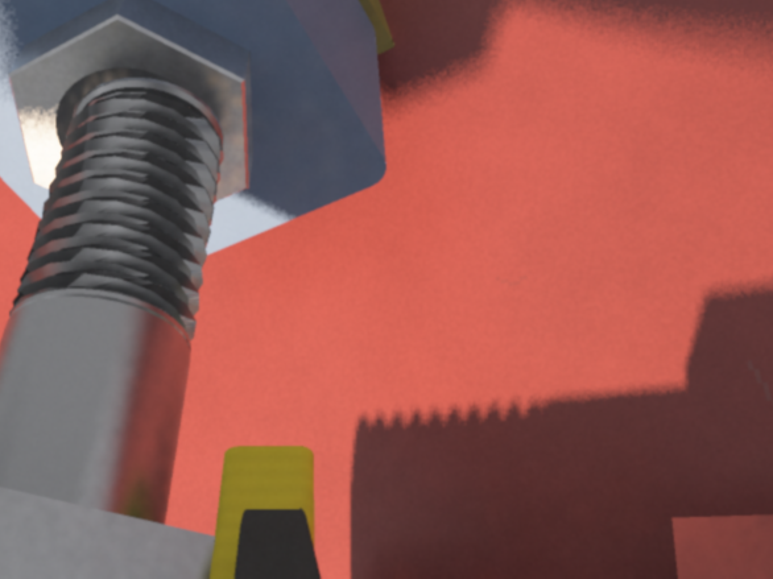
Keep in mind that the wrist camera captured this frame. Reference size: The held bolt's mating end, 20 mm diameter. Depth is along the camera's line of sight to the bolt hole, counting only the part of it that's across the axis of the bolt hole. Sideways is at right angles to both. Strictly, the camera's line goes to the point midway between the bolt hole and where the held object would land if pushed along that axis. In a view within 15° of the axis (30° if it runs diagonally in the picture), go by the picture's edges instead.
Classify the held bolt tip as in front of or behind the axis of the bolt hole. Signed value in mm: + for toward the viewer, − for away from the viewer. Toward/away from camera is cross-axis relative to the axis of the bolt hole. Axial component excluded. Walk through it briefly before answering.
Tip at (150, 129), bolt hole at (133, 135)
Gap along the axis ≈ 2.4 mm
Pushed straight in, it lands at (153, 119)
Its miss has a component of 21.1 px toward the viewer
Scale that way ≈ 6.04 px/mm
Offset = 21.1 / 6.04 = 3.5 mm
Answer: 3.5
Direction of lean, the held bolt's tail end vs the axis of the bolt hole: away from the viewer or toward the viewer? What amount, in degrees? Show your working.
If it were straight, the held bolt would be seen about 36° from end-on
It's seen about 47° from end-on
Its tail end leans 47 - 36 = 11° away from the viewer, so its tip points toward the viewer
Answer: away, 11°
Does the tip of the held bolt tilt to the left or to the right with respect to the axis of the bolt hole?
left
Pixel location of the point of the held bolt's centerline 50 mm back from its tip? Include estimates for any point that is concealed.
(58, 519)
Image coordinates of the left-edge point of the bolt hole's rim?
(56, 110)
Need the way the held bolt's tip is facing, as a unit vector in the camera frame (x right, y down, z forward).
[0.04, -0.76, 0.65]
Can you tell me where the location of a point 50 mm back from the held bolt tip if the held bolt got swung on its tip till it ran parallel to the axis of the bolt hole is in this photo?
(47, 466)
